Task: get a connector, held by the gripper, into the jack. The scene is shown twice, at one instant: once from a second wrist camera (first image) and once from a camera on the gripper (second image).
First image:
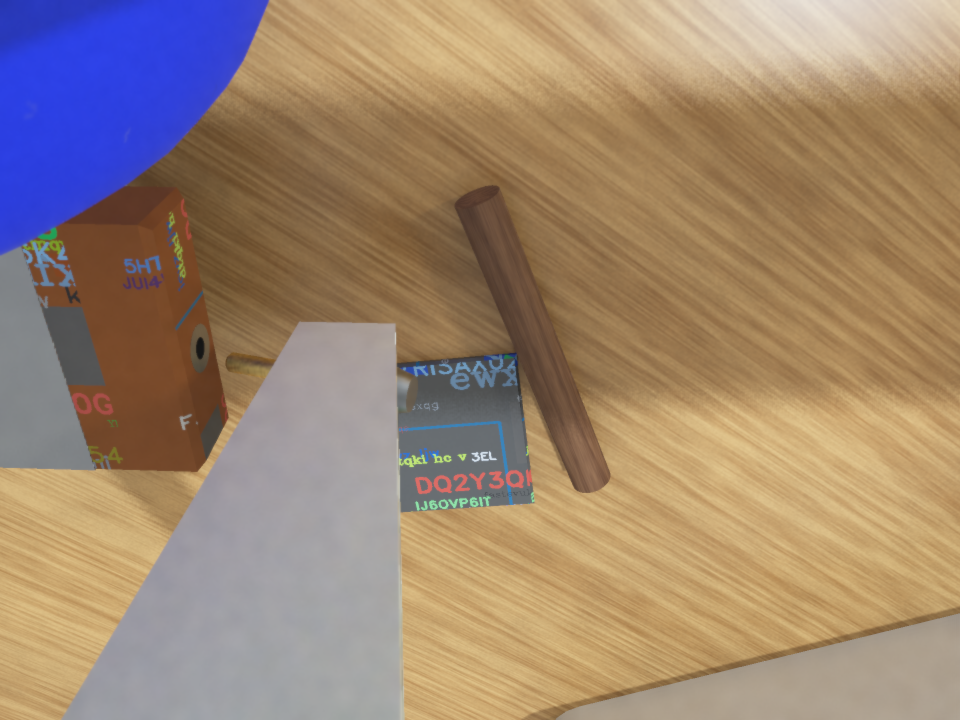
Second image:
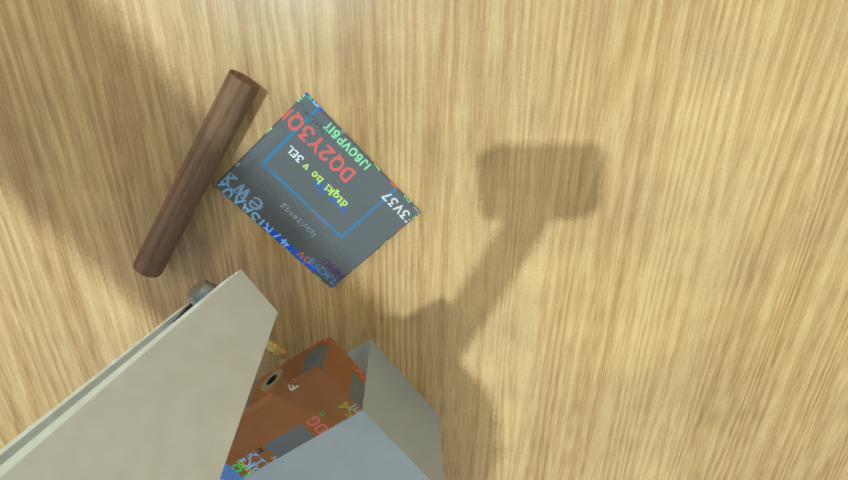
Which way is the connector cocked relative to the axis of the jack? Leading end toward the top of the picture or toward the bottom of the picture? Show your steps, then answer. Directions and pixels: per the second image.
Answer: Leading end at (283, 356)
30 mm back along its center line: (217, 304)
If it were straight, that would be at (220, 294)
The difference has a component of 10.6 px toward the bottom of the picture
At about 3.42 px/mm, that's 10.6 / 3.42 = 3.1 mm
Its back end leans asin(3.1 / 30) = 6° that way, so its leading end points toward the top of the picture
Final answer: up

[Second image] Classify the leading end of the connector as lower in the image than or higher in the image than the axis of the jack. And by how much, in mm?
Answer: 7.7 mm higher

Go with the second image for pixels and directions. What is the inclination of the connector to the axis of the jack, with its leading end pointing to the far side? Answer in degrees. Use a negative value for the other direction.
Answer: 11

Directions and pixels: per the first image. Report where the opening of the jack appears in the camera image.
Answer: (200, 348)

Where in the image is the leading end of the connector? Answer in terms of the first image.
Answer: (229, 361)

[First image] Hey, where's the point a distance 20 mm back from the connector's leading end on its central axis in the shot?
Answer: (322, 378)

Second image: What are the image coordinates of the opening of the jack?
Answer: (271, 379)

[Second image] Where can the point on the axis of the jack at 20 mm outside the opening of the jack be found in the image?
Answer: (230, 339)

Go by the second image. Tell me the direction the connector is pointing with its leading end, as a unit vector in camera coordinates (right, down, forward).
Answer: [0.52, 0.66, 0.54]

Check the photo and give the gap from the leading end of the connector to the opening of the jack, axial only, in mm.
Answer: 3.1

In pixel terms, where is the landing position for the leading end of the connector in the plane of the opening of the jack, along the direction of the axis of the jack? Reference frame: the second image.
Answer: (288, 362)

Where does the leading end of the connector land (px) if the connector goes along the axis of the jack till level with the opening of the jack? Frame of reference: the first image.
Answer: (213, 361)

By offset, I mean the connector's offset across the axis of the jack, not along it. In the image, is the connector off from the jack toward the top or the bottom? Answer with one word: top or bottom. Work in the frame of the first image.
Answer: bottom
